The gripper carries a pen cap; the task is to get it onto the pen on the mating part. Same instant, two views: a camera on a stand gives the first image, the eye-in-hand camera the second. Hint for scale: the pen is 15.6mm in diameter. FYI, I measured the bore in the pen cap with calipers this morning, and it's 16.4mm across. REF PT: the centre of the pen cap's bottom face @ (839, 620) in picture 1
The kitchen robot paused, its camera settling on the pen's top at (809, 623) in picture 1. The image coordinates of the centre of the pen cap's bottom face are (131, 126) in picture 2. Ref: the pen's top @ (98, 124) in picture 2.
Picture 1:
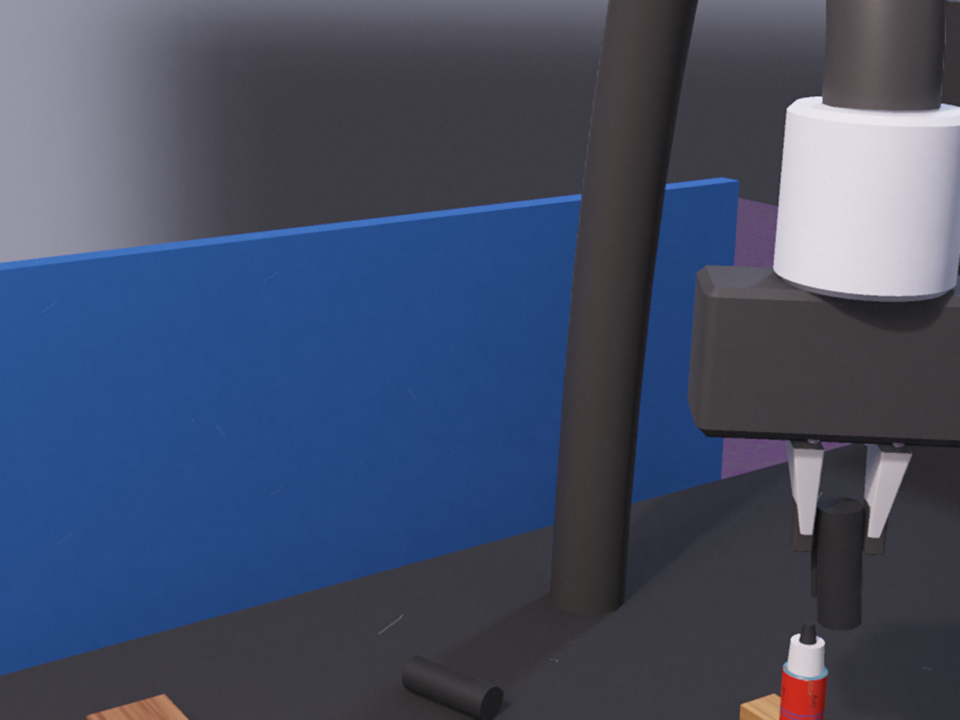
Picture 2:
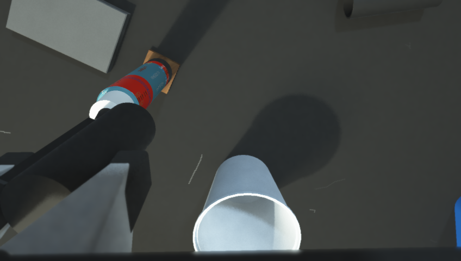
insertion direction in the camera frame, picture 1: [-0.01, 0.96, 0.28]

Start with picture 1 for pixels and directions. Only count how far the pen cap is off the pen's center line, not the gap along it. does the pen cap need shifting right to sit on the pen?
no

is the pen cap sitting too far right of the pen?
yes
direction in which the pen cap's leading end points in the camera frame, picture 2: [0.08, -0.37, 0.93]

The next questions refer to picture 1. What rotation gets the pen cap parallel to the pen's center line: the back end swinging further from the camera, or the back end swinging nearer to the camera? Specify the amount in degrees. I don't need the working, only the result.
further, 1 degree
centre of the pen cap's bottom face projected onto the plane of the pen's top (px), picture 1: (839, 624)
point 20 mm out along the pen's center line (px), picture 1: (812, 580)
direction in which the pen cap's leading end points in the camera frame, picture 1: [0.06, 0.96, 0.28]
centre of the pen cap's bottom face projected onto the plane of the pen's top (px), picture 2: (132, 124)
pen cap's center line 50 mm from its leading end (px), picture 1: (840, 512)
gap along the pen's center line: 1.6 mm

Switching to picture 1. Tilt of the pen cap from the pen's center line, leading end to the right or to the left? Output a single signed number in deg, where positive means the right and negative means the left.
4

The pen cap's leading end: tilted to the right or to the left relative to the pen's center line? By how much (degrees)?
right, 4 degrees

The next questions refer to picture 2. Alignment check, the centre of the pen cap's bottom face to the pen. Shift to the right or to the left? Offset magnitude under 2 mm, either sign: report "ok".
left

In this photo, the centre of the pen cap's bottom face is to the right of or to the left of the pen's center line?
right
